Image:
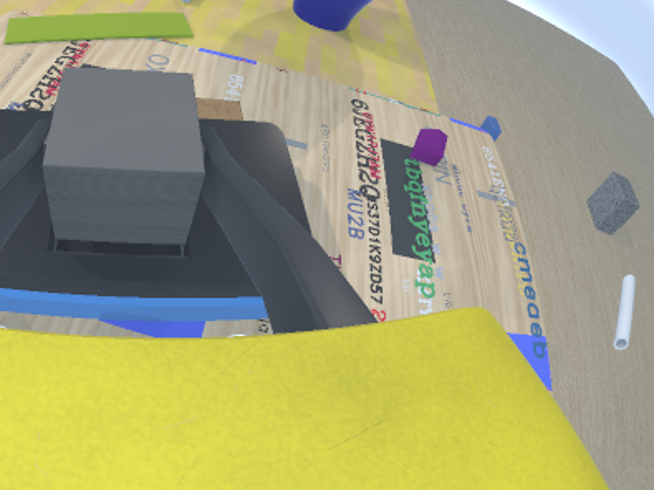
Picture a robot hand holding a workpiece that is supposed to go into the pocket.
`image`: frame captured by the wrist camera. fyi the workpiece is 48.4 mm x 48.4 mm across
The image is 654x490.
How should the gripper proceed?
It's lined up and straight, so slide it straight in.
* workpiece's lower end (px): (122, 191)
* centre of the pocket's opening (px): (120, 198)
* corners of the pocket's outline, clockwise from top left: (67, 151), (178, 156), (184, 253), (52, 248)
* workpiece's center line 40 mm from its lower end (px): (125, 119)
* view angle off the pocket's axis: 36 deg
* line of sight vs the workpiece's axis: 37 deg
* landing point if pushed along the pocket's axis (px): (121, 199)
